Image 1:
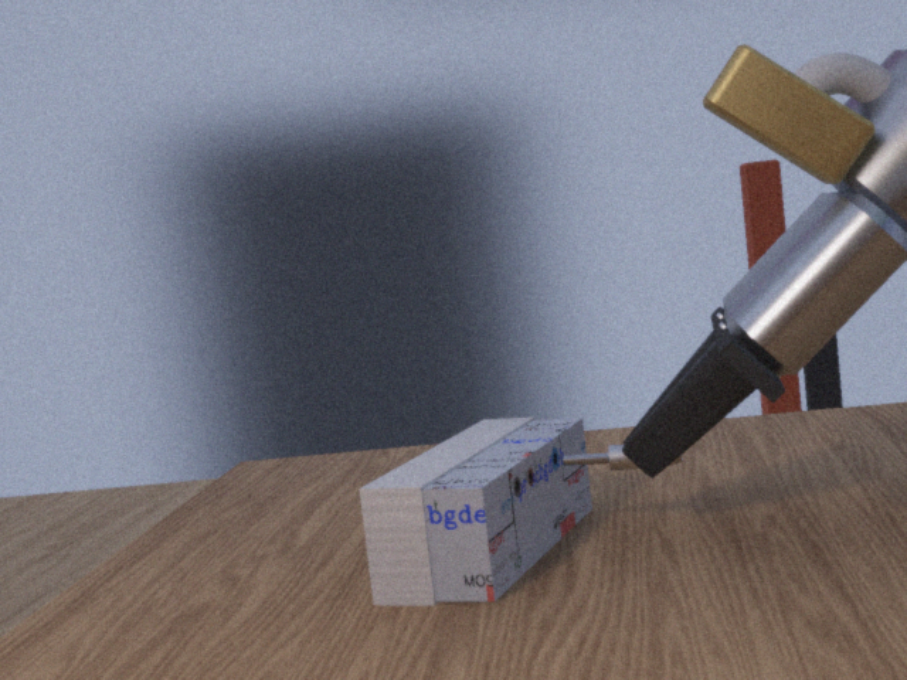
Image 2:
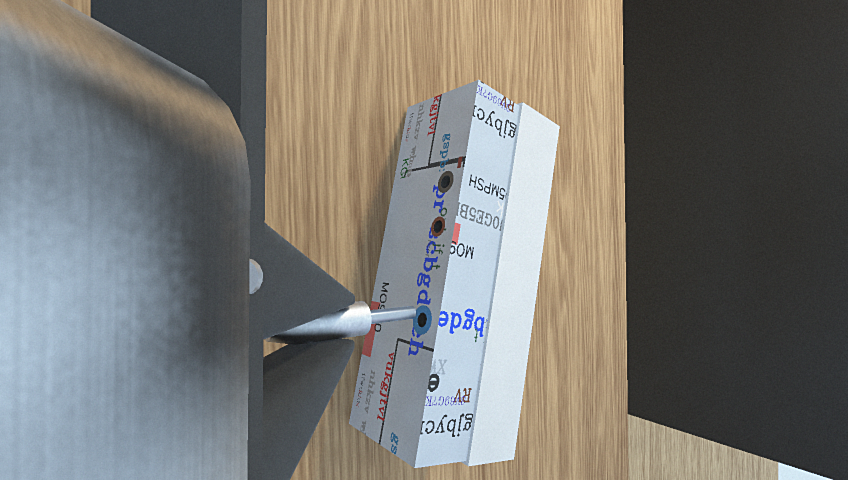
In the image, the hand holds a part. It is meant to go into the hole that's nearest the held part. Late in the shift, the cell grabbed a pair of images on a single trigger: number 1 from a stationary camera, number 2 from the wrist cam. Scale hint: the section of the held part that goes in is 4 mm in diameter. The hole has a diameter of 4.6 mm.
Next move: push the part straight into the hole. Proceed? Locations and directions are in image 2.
Not yet. Tilt the part's tail end 11.7° toward the top of the picture, pivoting on its leading end. Shift the part 2 mm toward the bottom of the picture. Then slide it straight in.
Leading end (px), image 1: (562, 460)
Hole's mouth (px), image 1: (555, 458)
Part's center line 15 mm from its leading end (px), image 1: (602, 458)
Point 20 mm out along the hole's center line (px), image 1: (605, 456)
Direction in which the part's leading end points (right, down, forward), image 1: [-0.98, 0.08, 0.18]
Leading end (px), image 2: (413, 312)
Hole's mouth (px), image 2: (422, 319)
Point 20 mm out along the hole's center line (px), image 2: (368, 312)
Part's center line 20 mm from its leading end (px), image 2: (356, 318)
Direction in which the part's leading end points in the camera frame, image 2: [0.79, 0.01, 0.61]
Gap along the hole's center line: 3 mm
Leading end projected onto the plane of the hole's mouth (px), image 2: (422, 313)
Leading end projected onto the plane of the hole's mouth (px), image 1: (553, 461)

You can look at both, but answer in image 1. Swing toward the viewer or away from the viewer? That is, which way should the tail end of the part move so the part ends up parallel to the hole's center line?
Toward

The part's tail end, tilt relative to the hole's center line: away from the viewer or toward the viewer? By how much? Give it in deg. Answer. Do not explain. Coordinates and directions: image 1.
11.7° away
